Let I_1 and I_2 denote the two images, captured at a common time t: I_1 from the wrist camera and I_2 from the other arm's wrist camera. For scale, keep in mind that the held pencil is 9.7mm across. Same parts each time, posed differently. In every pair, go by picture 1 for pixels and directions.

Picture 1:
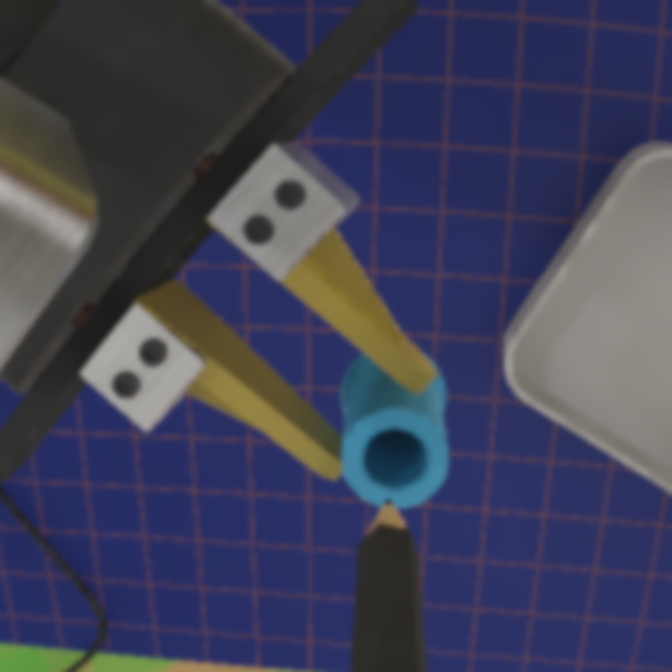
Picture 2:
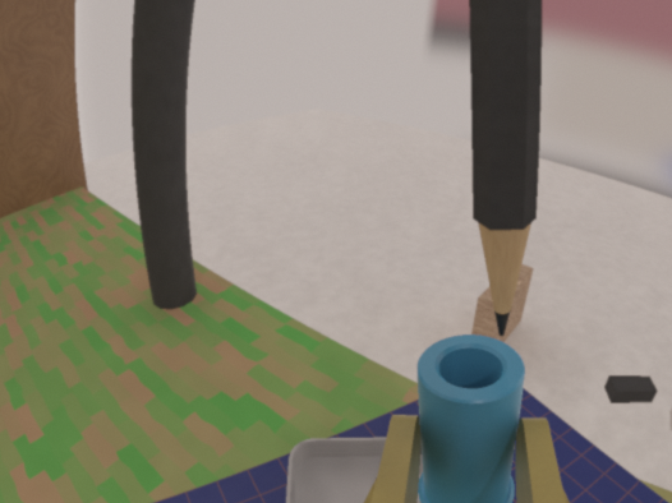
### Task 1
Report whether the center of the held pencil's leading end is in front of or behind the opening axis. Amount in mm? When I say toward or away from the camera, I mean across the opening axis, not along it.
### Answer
6 mm behind
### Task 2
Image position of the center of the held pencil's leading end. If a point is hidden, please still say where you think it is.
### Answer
(388, 501)
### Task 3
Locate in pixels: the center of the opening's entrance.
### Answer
(395, 460)

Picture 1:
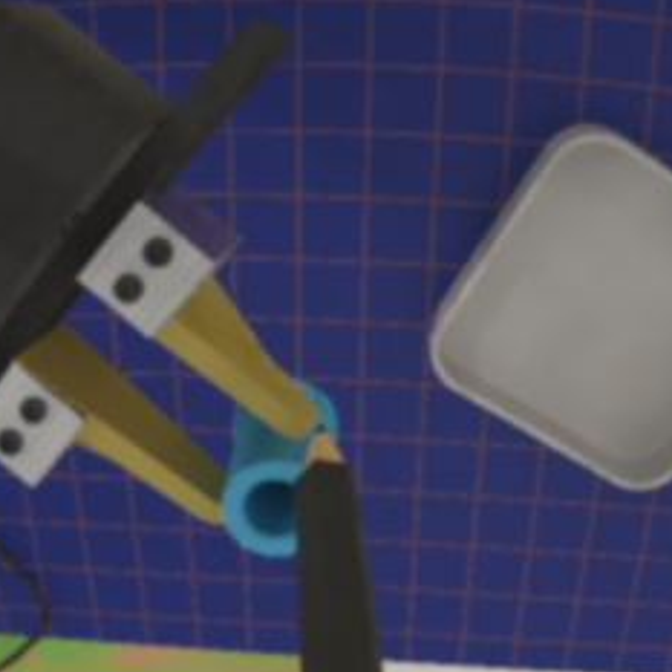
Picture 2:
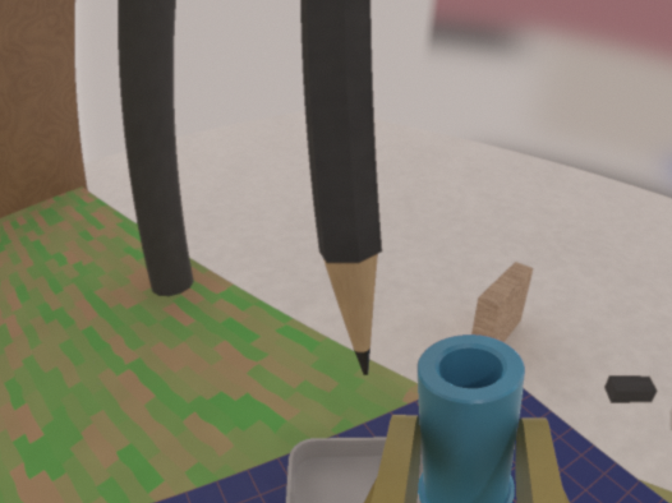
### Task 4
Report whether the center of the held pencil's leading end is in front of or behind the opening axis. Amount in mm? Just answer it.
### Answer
17 mm in front
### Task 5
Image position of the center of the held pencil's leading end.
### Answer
(320, 426)
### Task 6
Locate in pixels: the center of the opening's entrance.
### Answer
(275, 510)

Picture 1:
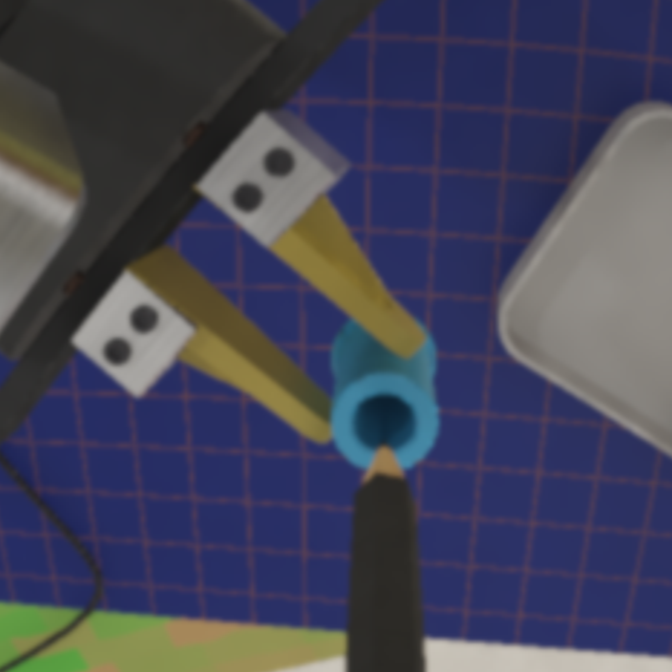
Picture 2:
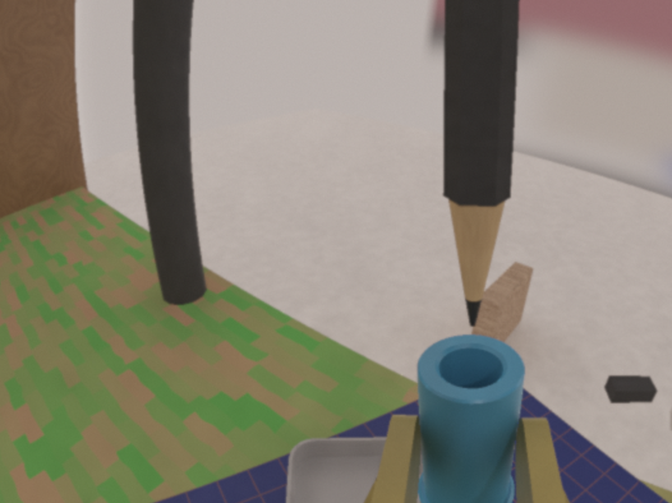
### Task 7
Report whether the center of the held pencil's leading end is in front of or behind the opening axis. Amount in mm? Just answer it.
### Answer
0 mm
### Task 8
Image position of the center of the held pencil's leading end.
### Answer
(384, 442)
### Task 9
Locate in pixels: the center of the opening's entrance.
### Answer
(384, 424)
